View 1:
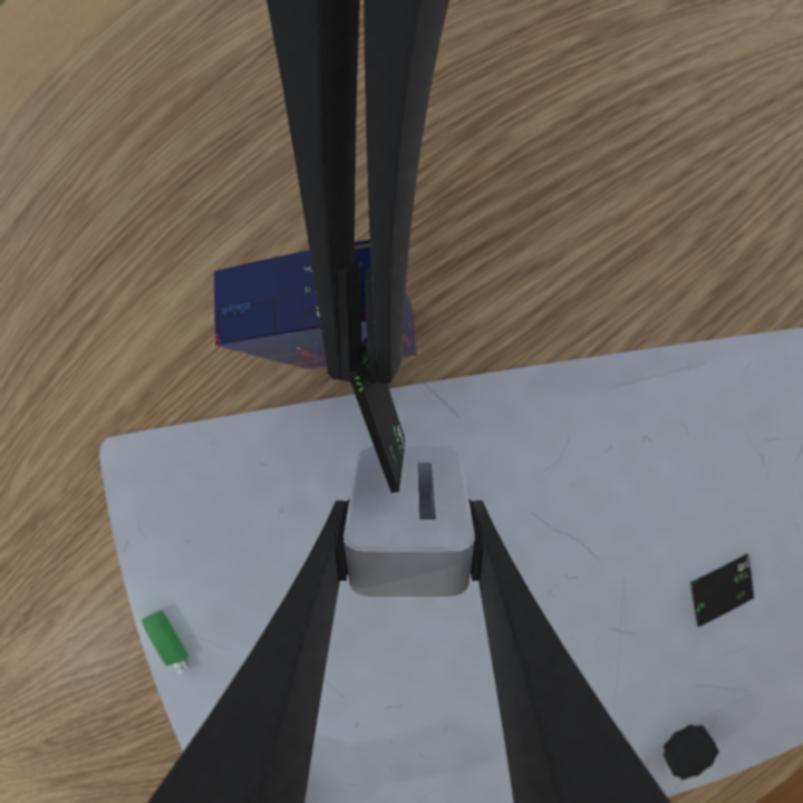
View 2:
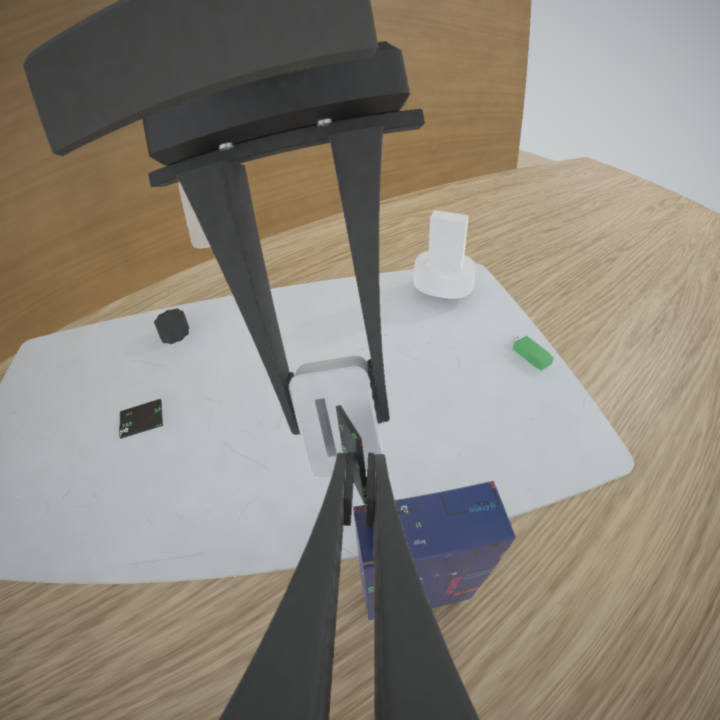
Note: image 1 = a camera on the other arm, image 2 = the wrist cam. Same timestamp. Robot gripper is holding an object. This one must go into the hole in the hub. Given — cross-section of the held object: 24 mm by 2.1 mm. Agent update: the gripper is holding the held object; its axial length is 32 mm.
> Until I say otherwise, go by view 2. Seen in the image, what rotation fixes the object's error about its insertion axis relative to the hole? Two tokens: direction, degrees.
anticlockwise 3
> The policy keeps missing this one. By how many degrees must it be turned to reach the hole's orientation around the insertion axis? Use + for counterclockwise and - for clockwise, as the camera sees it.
3°
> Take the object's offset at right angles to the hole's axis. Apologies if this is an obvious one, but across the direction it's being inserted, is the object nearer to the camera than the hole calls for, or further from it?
nearer
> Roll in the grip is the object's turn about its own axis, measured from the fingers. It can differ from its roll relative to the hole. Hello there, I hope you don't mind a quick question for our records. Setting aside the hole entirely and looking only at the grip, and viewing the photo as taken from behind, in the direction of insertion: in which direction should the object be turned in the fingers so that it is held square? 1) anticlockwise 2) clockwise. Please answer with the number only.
2
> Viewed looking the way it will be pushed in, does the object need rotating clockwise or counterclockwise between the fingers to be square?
clockwise
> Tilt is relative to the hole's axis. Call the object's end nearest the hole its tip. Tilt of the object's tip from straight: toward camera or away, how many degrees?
Away, 6°
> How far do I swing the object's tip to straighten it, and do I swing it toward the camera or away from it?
6°, toward the camera
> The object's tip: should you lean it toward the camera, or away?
toward
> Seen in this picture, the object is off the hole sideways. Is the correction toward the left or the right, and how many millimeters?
Toward the left, 7 mm
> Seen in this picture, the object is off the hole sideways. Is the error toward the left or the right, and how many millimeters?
Toward the right, 7 mm
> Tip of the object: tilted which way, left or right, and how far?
15° to the left
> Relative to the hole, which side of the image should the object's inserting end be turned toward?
Right
